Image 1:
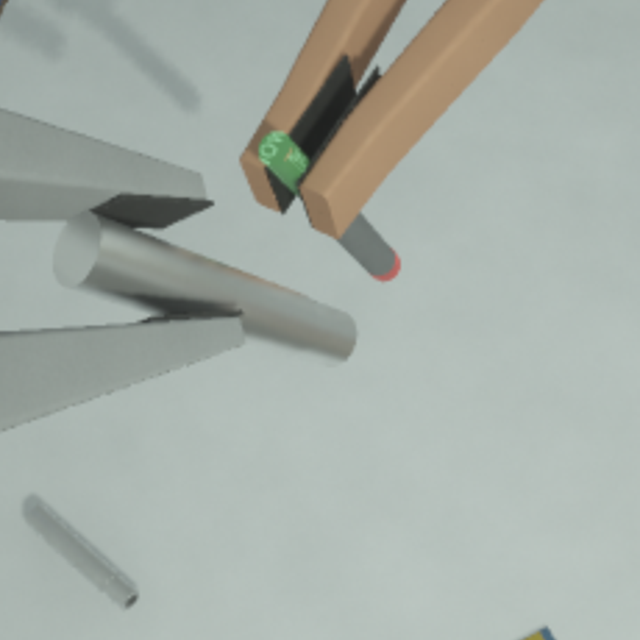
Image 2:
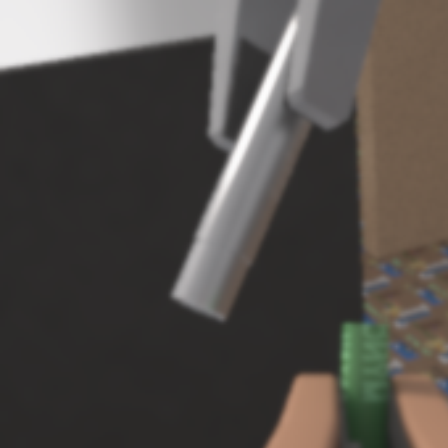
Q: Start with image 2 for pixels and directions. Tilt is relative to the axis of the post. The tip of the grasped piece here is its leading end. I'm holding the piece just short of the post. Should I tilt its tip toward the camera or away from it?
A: Away from the camera.

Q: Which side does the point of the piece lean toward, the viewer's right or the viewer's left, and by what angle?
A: The viewer's left, 22.6°

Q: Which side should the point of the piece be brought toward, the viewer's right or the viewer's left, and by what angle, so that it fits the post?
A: The viewer's right, 22.6°

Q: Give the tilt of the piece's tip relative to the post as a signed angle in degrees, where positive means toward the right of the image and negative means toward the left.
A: -22.6°

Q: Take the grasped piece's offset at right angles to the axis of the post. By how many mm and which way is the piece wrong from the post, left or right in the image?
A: 32.2 mm left

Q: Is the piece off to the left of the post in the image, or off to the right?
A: It's off to the left.

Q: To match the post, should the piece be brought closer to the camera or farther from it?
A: Closer

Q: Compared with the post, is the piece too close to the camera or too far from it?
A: Too far

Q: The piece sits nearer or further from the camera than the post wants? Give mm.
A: Further, 33.6 mm.
